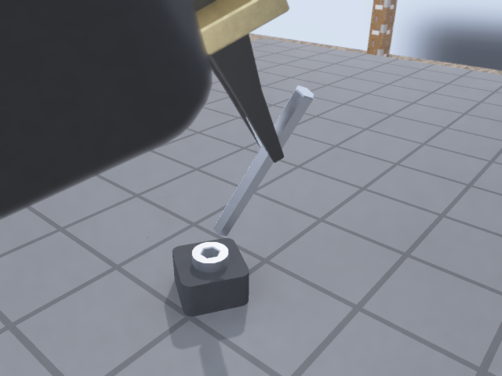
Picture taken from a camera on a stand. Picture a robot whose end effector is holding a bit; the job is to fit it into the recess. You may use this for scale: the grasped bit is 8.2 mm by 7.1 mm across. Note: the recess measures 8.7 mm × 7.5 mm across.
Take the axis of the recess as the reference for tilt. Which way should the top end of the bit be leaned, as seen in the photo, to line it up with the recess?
Left
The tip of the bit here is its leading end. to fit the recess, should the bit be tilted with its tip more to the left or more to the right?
right
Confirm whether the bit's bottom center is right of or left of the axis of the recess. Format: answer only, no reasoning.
Right
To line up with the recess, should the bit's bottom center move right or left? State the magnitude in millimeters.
Left, 5.3 mm
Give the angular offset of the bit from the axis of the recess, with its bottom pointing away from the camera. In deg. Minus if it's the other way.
15
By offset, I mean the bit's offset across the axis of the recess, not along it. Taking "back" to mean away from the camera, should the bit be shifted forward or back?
forward
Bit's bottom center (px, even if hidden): (221, 230)
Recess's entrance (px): (210, 252)
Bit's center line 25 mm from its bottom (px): (243, 193)
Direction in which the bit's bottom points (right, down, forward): [-0.42, 0.69, 0.59]
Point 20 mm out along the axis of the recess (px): (208, 215)
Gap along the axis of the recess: 11.0 mm
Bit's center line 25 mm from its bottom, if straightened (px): (219, 181)
